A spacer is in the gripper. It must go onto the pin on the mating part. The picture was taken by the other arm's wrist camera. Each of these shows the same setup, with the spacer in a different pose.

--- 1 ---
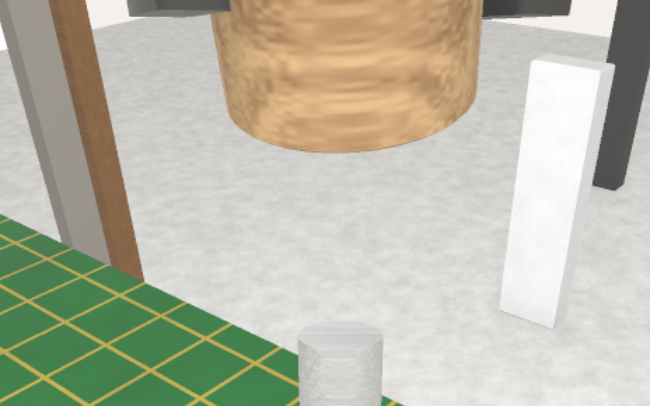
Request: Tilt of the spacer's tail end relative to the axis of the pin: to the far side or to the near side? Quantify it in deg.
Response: 20° to the near side
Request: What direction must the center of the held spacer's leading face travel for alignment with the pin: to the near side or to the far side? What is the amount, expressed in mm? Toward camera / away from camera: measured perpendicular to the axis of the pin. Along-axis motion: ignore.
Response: 3.7 mm to the near side
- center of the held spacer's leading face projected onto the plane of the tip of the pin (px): x=349, y=324
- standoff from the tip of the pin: 26.8 mm

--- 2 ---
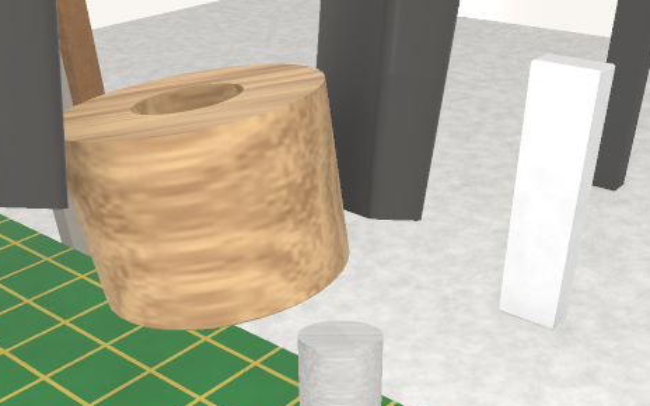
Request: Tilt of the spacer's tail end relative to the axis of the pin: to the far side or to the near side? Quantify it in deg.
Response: 8° to the near side
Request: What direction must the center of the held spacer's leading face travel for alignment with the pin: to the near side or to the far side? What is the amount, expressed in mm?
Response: 2.4 mm to the far side
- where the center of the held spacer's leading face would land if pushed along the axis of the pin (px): x=234, y=344
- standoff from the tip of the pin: 8.9 mm

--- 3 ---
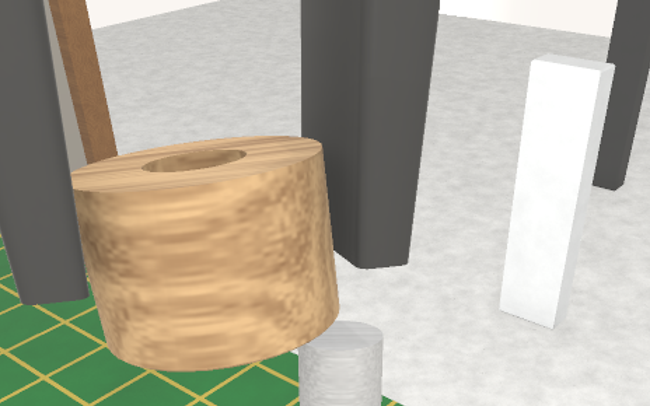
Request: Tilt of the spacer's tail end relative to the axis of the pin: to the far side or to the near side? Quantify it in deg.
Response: 2° to the near side
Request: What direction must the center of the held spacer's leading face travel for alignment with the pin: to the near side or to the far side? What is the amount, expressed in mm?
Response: 0.6 mm to the far side
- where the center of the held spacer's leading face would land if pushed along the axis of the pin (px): x=226, y=339
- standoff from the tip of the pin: 2.3 mm

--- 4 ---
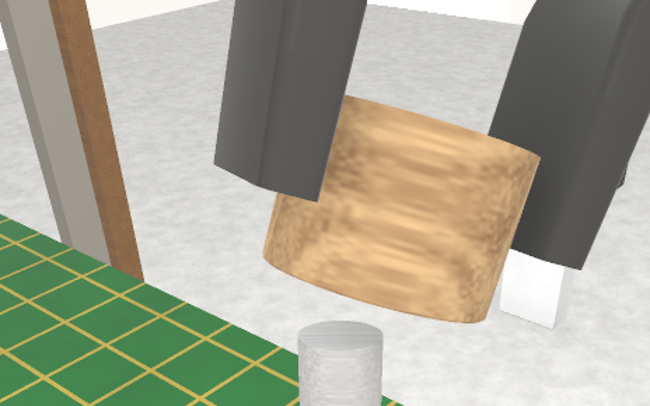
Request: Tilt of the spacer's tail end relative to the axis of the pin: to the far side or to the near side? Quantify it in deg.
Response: 8° to the far side
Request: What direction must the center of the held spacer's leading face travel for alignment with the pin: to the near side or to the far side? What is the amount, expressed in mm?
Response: 0.5 mm to the near side
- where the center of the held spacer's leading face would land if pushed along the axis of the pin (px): x=373, y=333
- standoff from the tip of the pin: 6.0 mm

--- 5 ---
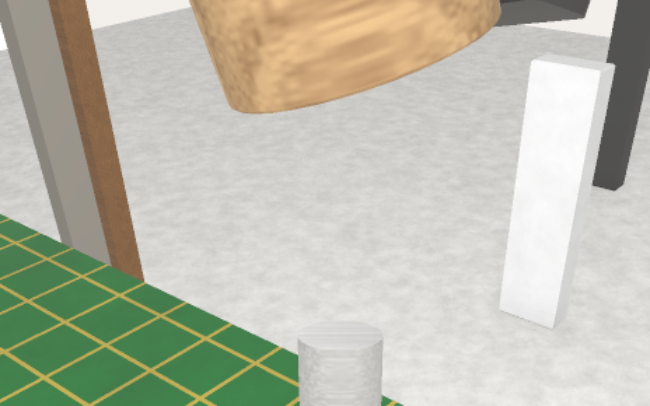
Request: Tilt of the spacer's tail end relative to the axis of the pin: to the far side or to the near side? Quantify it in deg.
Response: 10° to the near side
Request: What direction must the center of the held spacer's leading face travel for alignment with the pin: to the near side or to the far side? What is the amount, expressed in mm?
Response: 4.8 mm to the far side
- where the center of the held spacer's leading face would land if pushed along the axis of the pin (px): x=357, y=349
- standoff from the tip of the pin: 30.5 mm
